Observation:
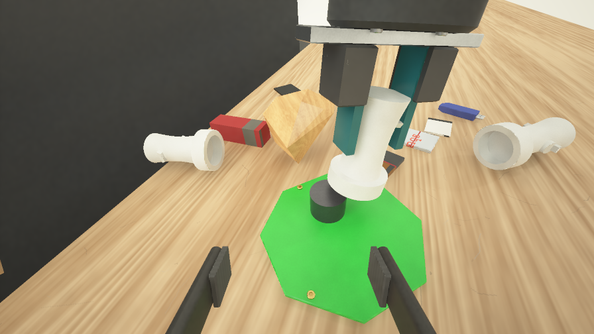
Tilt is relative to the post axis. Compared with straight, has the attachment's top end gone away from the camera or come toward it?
Away
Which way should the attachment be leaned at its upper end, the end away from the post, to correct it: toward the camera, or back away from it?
Toward the camera
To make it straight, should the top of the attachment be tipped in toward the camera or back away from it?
It should be tipped 8 degrees in toward the camera.
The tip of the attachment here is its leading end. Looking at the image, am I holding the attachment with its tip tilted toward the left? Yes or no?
Yes
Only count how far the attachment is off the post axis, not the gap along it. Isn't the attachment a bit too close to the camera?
No
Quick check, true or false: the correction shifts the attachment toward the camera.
True
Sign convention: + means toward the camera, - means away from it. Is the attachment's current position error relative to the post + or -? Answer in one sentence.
The error is -.
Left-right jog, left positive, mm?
17 mm
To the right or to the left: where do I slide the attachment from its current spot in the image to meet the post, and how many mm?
To the left, 17 mm
